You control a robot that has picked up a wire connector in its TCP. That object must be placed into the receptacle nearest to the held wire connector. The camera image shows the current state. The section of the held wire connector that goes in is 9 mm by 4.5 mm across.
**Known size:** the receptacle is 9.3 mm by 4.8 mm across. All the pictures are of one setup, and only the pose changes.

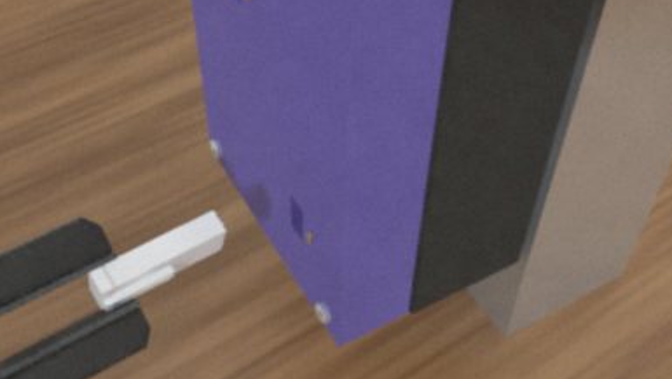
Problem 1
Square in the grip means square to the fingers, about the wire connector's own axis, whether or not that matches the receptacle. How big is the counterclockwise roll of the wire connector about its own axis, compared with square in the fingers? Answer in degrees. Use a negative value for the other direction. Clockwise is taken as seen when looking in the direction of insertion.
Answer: 28
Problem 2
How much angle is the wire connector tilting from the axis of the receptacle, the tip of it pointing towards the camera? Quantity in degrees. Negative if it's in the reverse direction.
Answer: -3
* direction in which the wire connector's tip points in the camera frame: [0.80, -0.42, 0.43]
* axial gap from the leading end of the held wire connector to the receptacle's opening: 14.2 mm

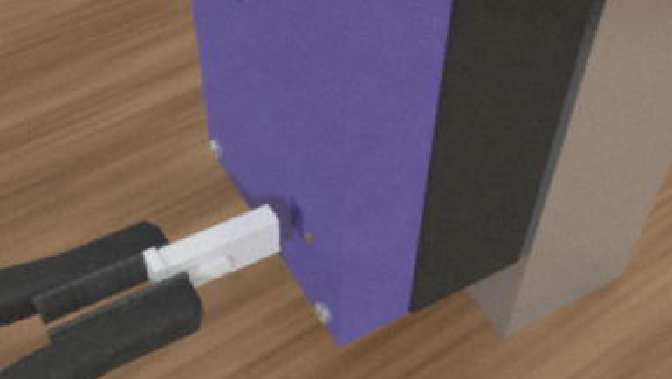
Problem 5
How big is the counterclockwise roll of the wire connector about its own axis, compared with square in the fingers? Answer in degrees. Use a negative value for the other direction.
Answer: 0
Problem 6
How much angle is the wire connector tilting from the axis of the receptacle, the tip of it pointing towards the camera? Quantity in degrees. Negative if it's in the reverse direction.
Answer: 0
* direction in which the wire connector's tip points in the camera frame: [0.85, -0.36, 0.38]
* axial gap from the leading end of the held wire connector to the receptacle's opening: 4.5 mm
